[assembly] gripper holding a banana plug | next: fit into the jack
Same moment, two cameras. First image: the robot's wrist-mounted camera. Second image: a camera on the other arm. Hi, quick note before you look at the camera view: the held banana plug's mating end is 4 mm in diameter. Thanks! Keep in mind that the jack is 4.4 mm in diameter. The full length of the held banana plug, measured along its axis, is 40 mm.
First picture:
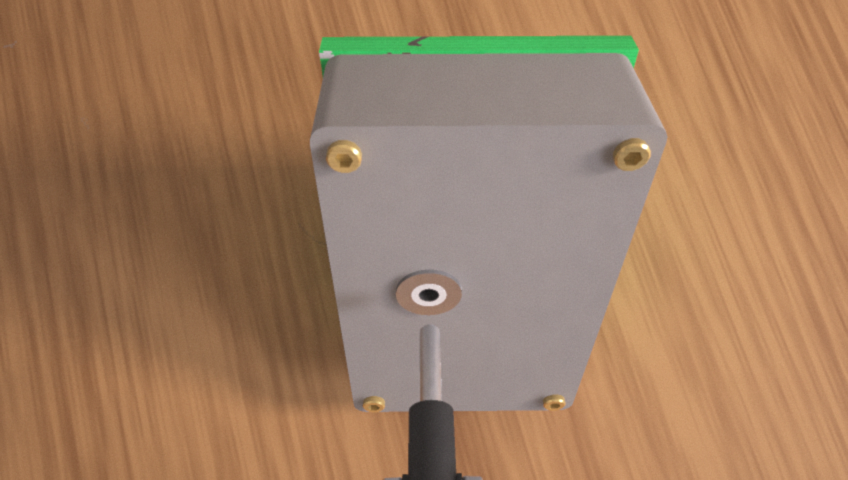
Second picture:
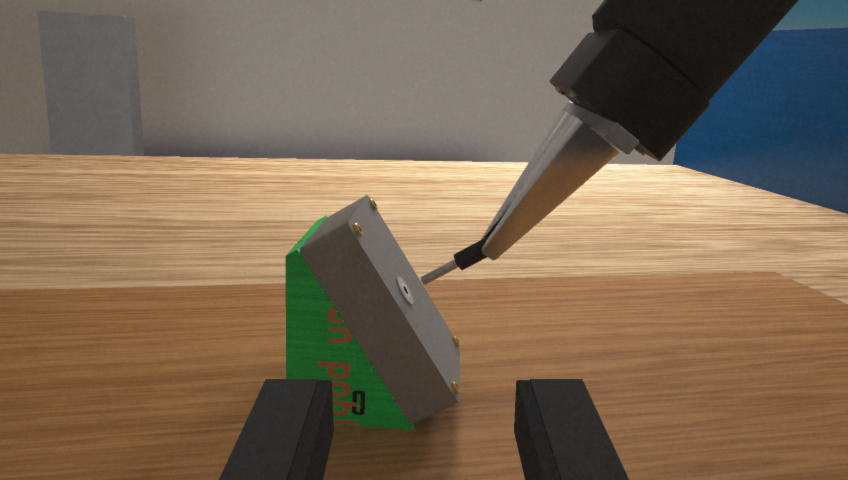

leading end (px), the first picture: (429, 328)
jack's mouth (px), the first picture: (428, 295)
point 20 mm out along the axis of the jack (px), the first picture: (430, 378)
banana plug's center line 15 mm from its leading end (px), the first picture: (430, 396)
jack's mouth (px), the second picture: (405, 290)
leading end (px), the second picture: (422, 281)
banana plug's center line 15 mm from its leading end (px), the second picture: (451, 265)
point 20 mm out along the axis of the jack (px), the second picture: (444, 269)
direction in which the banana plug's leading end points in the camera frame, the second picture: [-0.86, 0.47, 0.18]
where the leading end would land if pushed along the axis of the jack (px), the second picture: (405, 290)
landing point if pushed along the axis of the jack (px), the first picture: (428, 295)
